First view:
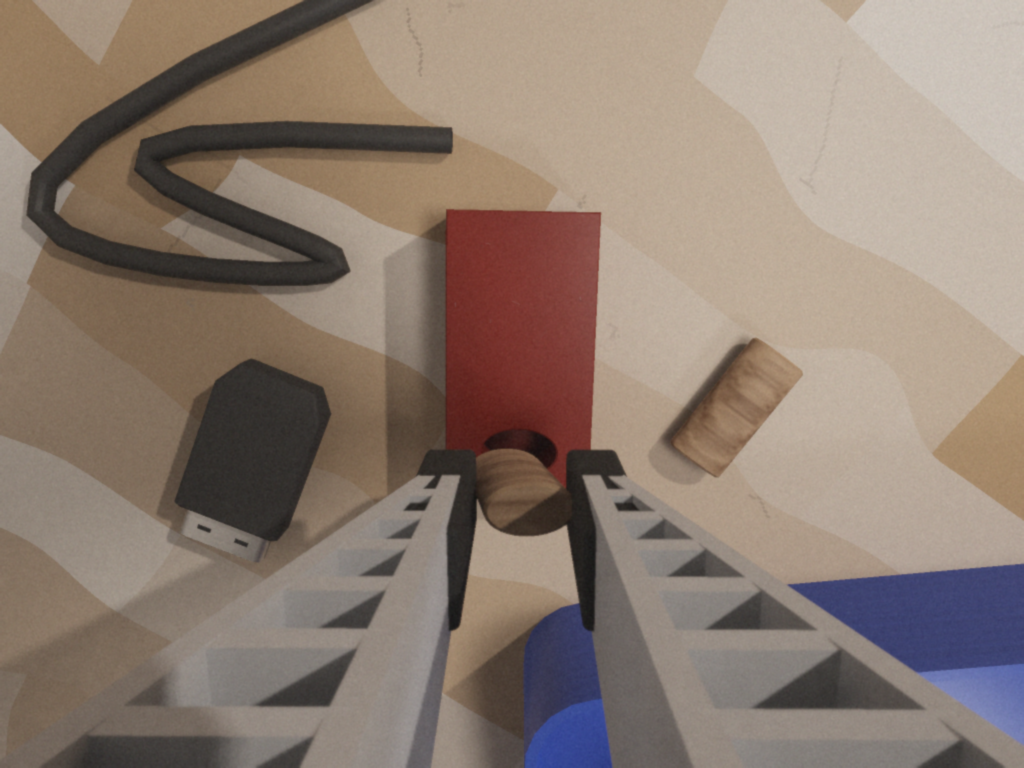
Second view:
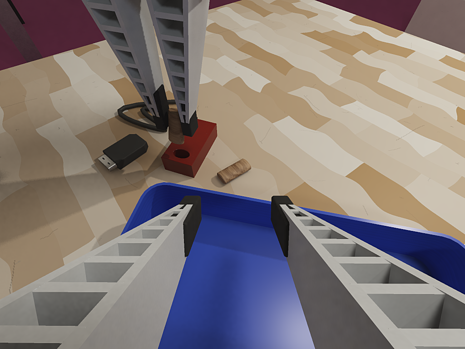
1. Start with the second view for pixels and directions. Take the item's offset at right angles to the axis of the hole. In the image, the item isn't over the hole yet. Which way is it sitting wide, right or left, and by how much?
Left, 1.7 mm
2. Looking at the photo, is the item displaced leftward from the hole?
Yes
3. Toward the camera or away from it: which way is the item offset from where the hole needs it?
Away
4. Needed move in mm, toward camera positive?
2.6 mm
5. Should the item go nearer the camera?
Yes
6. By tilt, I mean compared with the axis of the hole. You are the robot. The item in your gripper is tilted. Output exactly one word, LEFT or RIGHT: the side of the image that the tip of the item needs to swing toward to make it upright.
RIGHT
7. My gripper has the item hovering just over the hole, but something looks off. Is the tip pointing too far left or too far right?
Too far left.
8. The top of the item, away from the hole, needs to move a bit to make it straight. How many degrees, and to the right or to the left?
11° to the left
